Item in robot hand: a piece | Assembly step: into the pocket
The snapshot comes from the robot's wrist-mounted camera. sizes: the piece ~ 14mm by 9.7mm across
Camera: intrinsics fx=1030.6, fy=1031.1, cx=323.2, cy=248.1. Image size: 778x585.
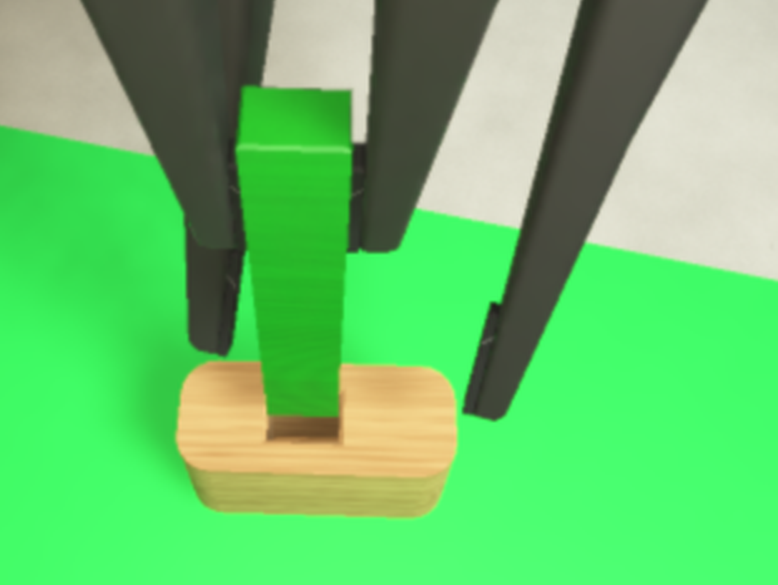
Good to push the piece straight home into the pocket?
Yes. It's lined up and straight, so push it straight in.
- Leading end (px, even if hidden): (303, 393)
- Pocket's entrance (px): (303, 415)
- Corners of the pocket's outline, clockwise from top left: (268, 389), (340, 391), (339, 440), (265, 438)
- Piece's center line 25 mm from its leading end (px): (301, 340)
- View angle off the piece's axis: 22.0 deg
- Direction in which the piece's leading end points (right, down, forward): [-0.01, 0.50, 0.87]
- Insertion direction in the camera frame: [0.00, 0.50, 0.87]
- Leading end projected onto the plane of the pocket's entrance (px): (304, 414)
